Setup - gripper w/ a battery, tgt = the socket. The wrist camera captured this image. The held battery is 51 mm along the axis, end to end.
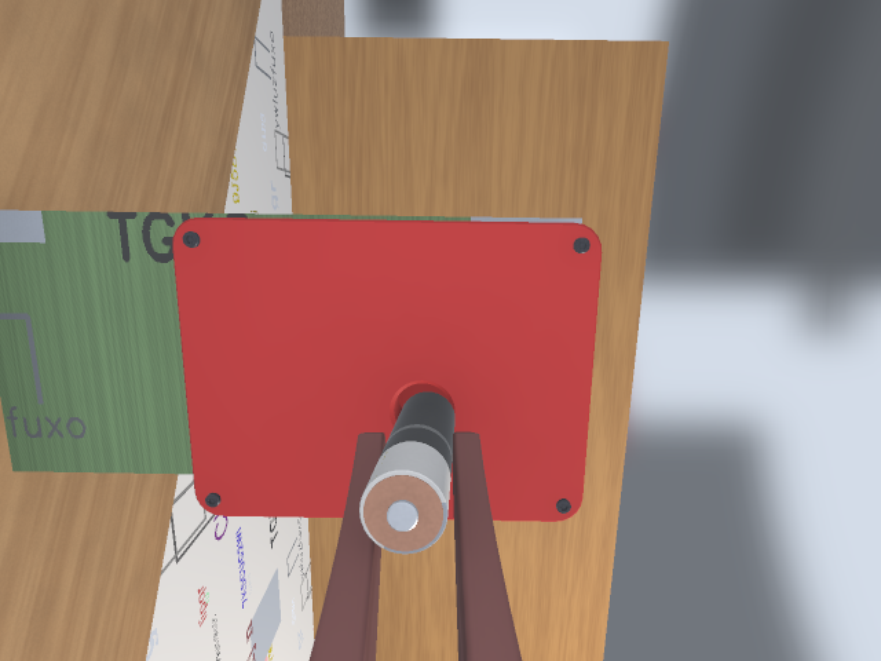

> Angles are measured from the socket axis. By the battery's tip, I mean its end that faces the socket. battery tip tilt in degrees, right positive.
3.0
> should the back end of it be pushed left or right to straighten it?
right
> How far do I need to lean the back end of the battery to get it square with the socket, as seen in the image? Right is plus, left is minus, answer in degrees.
3.0°
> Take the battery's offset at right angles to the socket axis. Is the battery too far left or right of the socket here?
right
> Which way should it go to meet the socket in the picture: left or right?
Left
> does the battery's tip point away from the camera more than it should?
yes
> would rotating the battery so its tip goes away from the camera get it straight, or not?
no
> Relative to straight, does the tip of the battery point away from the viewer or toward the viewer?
away
